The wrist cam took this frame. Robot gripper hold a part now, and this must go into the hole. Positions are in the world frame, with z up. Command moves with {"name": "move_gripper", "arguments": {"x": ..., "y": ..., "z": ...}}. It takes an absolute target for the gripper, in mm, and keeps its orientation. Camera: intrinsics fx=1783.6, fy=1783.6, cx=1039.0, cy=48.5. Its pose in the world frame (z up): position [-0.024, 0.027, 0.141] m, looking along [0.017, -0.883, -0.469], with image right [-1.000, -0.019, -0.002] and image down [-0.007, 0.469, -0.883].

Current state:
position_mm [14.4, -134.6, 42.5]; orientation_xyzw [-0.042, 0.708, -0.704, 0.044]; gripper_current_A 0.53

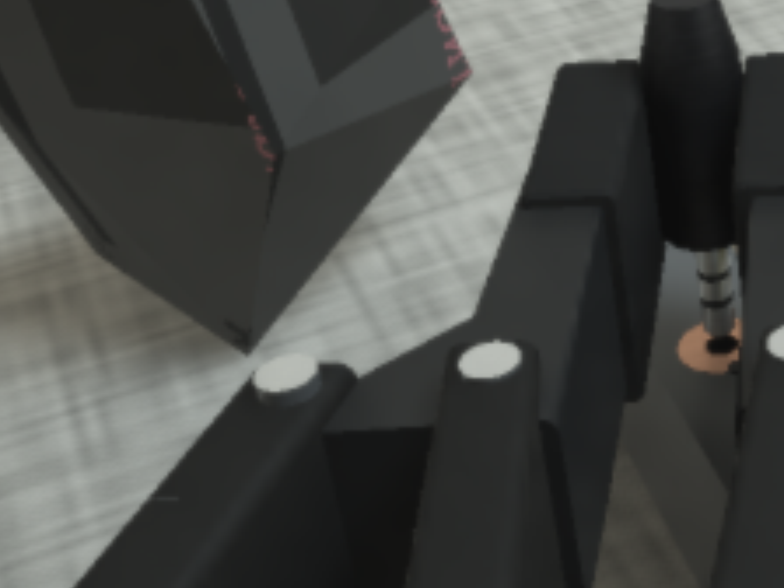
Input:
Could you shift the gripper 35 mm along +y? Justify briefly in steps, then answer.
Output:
Now at [14.4, -134.6, 42.5]
Move by [0.0, 35.0, 0.0]
x: 14.4 + 0.0 = 14.4
y: -134.6 + 35.0 = -99.6
z: 42.5 + 0.0 = 42.5
=> {"name": "move_gripper", "arguments": {"x": 14.4, "y": -99.6, "z": 42.5}}
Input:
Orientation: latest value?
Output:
[-0.042, 0.708, -0.704, 0.044]
